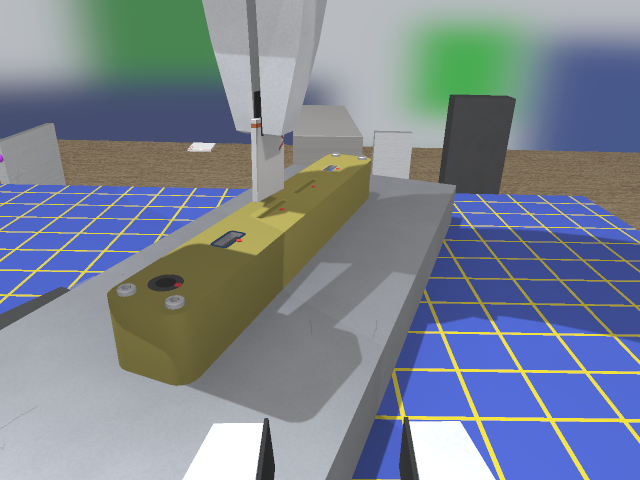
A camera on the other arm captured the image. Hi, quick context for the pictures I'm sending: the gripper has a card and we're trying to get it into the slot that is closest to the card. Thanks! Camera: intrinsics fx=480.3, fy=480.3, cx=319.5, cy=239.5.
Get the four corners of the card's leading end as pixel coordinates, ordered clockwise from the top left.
(252, 202), (279, 188), (284, 188), (257, 202)

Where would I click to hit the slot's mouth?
(272, 208)

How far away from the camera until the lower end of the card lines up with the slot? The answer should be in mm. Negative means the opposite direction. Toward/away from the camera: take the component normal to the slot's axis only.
0.8

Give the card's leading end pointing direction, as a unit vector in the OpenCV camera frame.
[-0.03, 0.93, 0.36]

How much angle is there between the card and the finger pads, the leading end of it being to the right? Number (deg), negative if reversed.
1

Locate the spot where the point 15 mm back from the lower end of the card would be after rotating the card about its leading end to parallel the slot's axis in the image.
(268, 159)

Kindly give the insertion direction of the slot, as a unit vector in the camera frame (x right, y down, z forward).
[-0.02, 0.91, 0.40]

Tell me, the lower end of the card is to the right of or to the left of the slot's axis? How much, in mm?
1.3 mm left

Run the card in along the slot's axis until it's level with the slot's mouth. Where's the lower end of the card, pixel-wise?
(269, 209)

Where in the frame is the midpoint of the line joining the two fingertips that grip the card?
(266, 132)

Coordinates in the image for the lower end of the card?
(269, 195)

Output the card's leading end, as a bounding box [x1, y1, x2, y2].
[252, 188, 284, 202]

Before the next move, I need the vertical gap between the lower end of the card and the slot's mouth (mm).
6.2

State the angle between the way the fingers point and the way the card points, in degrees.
3

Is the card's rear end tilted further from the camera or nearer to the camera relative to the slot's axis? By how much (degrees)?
3° further
